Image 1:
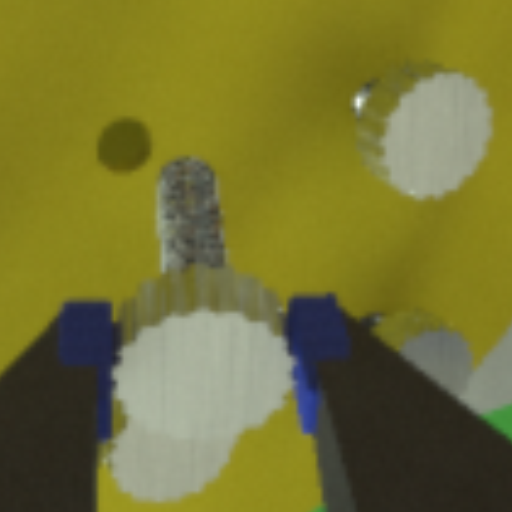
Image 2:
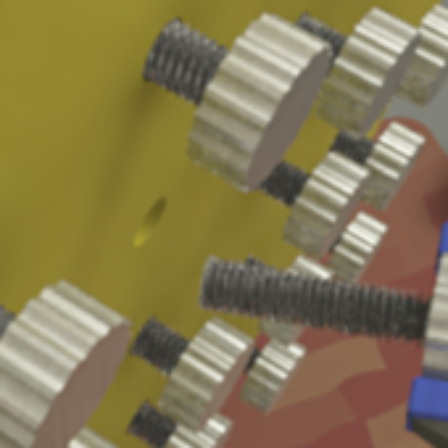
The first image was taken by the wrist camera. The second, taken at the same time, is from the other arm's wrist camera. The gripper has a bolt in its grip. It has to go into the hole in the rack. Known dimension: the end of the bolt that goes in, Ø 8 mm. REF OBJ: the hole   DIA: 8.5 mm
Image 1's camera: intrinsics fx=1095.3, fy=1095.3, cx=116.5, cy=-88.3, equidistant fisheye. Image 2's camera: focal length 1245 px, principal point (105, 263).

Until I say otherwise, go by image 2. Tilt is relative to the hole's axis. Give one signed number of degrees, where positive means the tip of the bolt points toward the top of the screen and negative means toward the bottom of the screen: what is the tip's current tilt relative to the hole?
-21

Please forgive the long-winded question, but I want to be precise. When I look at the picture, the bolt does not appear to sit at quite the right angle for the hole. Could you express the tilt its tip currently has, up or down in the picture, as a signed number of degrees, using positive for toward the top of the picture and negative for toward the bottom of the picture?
-21°

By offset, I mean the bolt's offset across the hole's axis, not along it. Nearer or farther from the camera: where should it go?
farther

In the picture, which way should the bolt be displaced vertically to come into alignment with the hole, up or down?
Up

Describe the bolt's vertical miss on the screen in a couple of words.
Too far down
